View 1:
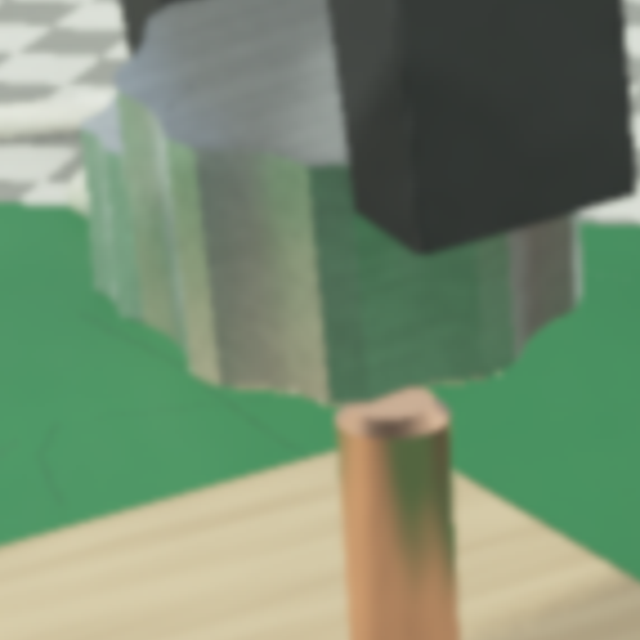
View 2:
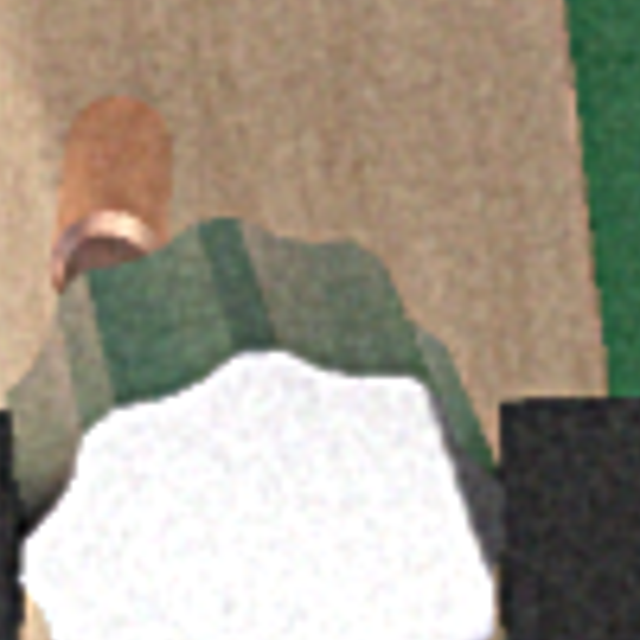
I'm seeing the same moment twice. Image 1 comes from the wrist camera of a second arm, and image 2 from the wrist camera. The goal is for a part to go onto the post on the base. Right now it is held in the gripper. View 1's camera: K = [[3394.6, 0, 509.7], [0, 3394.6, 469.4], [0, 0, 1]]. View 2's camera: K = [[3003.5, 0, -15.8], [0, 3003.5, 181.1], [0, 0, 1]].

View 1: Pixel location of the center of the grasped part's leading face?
(363, 291)
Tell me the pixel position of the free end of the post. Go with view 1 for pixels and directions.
(392, 402)
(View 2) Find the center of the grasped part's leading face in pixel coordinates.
(227, 417)
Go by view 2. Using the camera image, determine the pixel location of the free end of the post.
(108, 274)
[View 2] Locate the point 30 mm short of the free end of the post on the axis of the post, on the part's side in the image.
(86, 527)
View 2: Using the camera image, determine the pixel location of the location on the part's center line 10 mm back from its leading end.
(256, 518)
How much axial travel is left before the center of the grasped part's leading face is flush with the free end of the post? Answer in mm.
9.9 mm
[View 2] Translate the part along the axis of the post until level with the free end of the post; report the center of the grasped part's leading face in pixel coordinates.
(226, 339)
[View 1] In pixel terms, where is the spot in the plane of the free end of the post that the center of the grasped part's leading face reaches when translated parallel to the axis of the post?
(372, 455)
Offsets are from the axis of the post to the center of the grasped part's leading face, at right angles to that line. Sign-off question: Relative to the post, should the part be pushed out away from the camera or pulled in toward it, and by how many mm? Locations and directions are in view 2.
In toward the camera, 3.8 mm
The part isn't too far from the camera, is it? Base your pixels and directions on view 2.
Yes, it is.
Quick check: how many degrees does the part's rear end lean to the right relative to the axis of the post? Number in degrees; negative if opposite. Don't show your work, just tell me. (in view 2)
+8
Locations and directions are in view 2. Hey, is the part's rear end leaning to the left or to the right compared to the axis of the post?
right
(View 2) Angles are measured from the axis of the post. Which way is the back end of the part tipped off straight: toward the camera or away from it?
The back end is tipped away from the camera.
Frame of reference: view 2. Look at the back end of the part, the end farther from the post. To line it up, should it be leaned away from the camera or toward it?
Toward it
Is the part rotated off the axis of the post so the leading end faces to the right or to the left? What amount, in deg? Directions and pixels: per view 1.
1° right
